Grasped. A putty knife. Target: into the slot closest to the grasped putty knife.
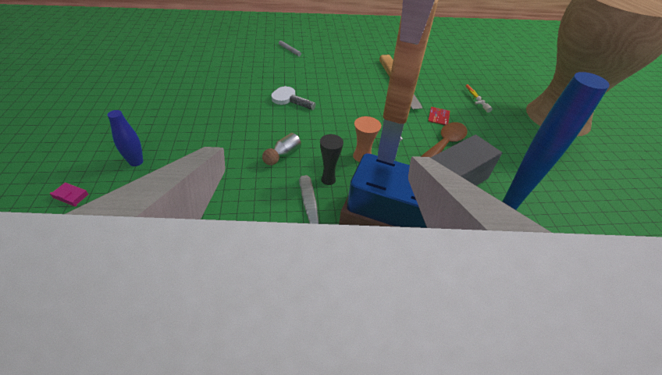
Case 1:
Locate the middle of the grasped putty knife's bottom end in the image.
(385, 161)
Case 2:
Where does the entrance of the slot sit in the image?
(385, 162)
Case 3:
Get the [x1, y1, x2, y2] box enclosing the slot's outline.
[375, 158, 395, 166]
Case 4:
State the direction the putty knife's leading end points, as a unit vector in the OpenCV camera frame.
[-0.02, 0.58, 0.81]
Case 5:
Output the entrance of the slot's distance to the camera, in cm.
29.7 cm
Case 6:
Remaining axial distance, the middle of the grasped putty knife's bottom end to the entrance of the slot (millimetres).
3.6 mm
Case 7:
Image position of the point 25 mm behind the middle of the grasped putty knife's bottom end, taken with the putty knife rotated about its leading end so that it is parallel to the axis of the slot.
(391, 137)
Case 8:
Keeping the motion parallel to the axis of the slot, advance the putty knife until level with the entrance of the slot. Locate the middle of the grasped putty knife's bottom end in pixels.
(384, 164)
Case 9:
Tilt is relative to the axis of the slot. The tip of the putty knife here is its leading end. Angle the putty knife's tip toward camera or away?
toward
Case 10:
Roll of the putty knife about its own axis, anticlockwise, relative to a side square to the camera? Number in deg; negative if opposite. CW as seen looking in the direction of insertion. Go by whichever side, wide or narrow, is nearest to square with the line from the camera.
-6.0
